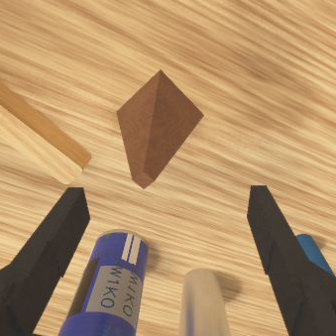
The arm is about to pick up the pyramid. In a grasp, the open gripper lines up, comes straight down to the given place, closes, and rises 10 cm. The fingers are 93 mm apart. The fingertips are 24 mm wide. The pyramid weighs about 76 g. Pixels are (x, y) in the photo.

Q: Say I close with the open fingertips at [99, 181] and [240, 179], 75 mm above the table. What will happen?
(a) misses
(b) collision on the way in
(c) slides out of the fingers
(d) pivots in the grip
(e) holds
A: c
